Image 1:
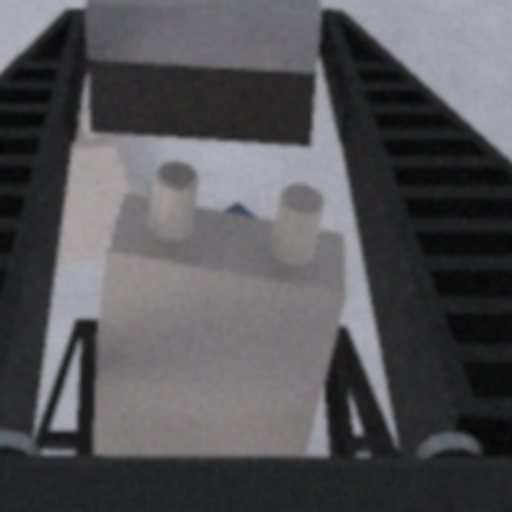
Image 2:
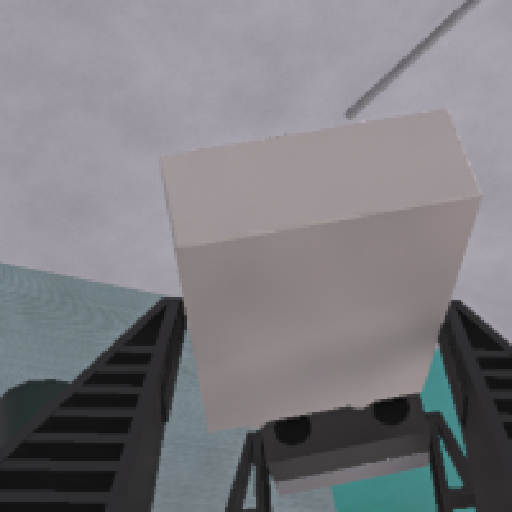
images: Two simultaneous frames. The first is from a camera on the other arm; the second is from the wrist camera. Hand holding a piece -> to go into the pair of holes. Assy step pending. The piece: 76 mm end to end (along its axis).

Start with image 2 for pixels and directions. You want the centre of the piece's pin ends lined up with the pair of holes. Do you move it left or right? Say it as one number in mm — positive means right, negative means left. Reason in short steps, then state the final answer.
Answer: Tip at [305, 401], pair of holes at [341, 417]
Gap along the axis ≈ 13.3 mm
Pushed straight in, it lands at [311, 424]
Its miss has a component of 30.7 px left
Scale that way ≈ 4.64 px/mm
Offset = 30.7 / 4.64 = 6.6 mm
Answer: 6.6

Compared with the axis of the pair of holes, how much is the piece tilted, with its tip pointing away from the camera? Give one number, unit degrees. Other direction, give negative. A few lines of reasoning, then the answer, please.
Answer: If it were straight, the piece would be seen about 23° from end-on
It's seen about 23° from end-on
Its back end leans 23 - 23 = 0°
Answer: 0

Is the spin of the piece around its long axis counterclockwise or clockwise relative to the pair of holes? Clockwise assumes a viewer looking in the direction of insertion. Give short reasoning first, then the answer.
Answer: Across its tip, its midline runs from [235, 414] to [375, 388]
Matched to the pair of holes, that would run from [235, 412] to [375, 390]
So it's rolled about 2° counterclockwise
Answer: counterclockwise

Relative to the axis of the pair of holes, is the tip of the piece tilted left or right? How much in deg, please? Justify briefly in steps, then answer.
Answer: Tip at [305, 401]
50 mm back along its center line: [312, 275]
If it were straight, that would be at [276, 281]
The difference has a component of 36.2 px right
At about 6.34 px/mm, that's 36.2 / 6.34 = 5.7 mm
Its back end leans asin(5.7 / 50) = 7° that way, so its tip points left
Answer: left, 7 degrees

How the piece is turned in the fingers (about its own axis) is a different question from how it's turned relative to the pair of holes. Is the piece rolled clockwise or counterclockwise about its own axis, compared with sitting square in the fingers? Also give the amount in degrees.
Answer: counterclockwise, 12 degrees
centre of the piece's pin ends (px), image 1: [240, 184]
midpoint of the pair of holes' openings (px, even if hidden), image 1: [203, 115]
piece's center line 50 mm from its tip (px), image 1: [202, 391]
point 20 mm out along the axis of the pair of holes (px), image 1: [201, 211]
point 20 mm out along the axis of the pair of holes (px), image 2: [335, 380]
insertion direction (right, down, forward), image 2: [0.14, 0.51, 0.85]
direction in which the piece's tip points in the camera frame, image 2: [0.03, 0.53, 0.85]
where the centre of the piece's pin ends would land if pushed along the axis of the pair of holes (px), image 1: [243, 119]
